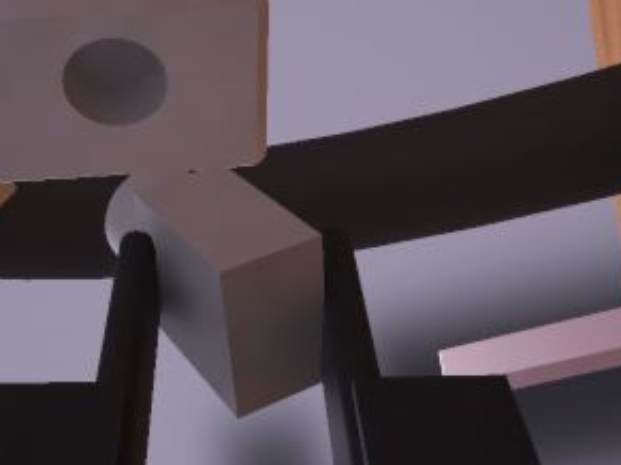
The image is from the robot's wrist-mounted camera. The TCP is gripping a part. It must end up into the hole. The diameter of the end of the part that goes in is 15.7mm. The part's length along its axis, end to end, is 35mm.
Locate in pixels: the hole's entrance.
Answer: (115, 84)
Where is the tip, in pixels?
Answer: (154, 215)
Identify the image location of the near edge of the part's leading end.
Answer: (148, 167)
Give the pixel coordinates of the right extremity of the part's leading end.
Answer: (201, 207)
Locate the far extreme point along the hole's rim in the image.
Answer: (116, 126)
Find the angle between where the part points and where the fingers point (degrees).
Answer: 28
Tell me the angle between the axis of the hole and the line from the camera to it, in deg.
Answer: 36
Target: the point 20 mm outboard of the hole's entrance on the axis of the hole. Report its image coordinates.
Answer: (114, 167)
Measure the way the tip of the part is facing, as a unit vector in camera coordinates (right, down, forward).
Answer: [-0.46, -0.45, 0.76]
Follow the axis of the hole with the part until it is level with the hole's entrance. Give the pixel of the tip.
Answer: (151, 98)
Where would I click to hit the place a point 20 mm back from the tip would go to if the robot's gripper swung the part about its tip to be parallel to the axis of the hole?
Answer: (157, 324)
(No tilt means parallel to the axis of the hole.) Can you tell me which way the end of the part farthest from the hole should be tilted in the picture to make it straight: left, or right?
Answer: Left
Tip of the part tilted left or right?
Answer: Left
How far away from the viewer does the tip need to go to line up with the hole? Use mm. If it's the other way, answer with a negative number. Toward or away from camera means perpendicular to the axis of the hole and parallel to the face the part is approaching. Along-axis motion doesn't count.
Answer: -3
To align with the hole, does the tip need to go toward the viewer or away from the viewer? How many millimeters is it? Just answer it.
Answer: 3 mm toward
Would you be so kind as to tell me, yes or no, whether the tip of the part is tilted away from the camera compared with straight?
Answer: Yes
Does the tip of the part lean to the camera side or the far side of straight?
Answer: It leans to the far side, by 21°.
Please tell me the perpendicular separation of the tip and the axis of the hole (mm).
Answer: 6
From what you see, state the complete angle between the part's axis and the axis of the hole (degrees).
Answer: 30
